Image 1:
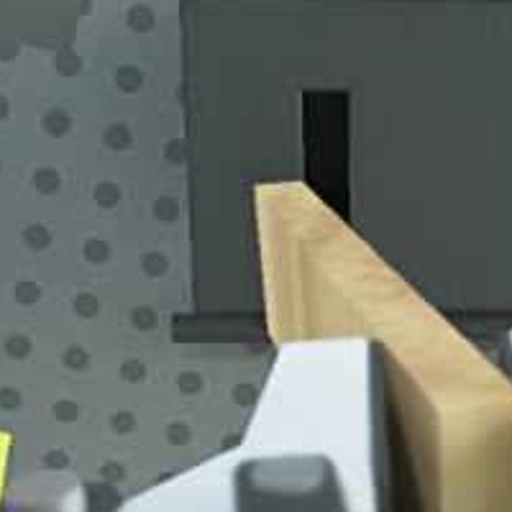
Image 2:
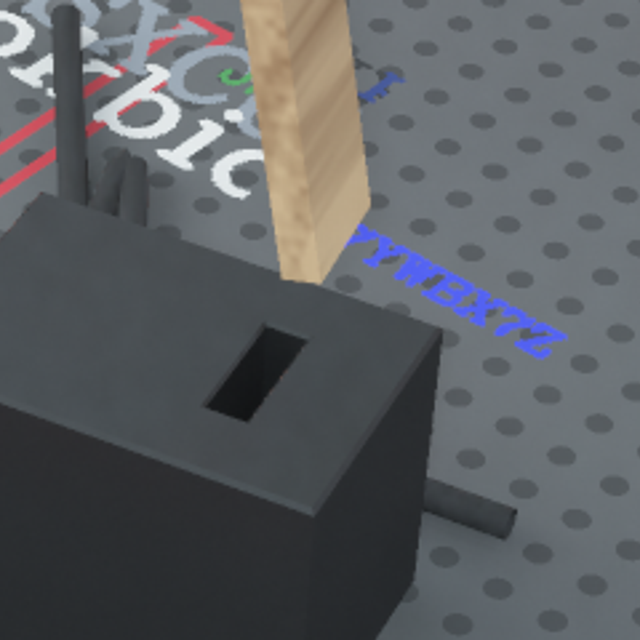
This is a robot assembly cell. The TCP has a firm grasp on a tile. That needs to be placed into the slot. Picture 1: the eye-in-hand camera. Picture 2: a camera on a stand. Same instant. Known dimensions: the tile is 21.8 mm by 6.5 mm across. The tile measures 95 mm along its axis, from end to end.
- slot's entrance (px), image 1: [326, 164]
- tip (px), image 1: [284, 257]
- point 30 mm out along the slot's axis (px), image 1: [325, 198]
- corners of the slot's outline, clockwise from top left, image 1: [301, 92], [349, 92], [350, 234], [304, 234]
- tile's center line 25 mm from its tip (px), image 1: [316, 301]
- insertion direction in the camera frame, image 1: [-0.12, -0.30, 0.95]
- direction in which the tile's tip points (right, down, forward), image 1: [-0.31, -0.29, 0.91]
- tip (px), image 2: [327, 242]
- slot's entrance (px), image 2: [257, 370]
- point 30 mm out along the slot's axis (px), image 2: [266, 221]
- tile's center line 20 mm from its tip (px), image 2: [312, 132]
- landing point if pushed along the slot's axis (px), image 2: [318, 345]
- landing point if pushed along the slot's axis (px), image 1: [289, 228]
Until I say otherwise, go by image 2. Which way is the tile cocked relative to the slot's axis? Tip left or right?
right
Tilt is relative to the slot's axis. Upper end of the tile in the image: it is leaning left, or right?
left
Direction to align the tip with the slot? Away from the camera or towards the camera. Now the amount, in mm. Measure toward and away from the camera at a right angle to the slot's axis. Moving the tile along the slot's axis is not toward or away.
7.2 mm towards
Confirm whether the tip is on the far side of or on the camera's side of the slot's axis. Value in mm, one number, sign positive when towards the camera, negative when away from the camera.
-7.2
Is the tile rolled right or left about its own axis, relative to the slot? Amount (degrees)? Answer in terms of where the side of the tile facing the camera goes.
4 degrees right
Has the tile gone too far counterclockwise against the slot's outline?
Yes
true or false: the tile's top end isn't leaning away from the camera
false
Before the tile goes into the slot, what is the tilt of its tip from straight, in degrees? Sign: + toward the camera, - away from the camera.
+4°
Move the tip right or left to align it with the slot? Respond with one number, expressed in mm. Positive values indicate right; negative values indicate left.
-9.6
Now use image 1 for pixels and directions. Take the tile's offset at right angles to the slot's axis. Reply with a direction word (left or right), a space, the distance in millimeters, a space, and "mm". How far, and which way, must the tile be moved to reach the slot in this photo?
right 6.4 mm
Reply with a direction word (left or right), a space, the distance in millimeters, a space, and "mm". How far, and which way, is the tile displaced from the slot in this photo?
left 6.4 mm
